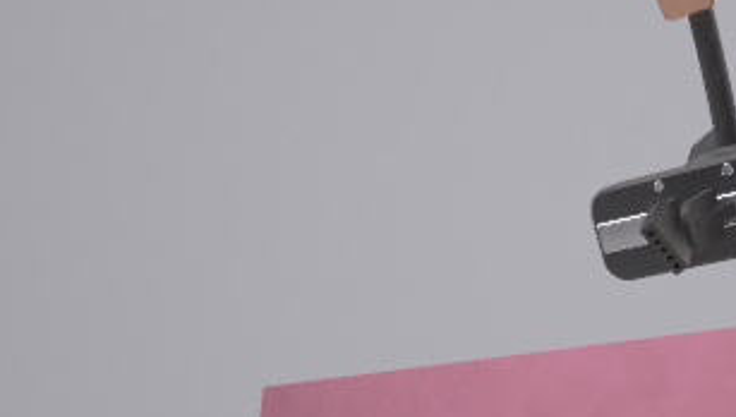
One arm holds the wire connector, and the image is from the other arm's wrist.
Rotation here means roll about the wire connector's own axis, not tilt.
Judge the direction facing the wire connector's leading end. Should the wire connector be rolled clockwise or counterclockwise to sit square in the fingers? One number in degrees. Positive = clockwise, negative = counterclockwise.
18

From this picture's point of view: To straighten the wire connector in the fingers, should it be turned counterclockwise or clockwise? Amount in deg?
18 degrees clockwise

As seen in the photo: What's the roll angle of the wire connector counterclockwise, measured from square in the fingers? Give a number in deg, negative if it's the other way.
18

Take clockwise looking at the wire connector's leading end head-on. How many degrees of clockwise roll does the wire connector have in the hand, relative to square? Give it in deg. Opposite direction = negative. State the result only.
-18
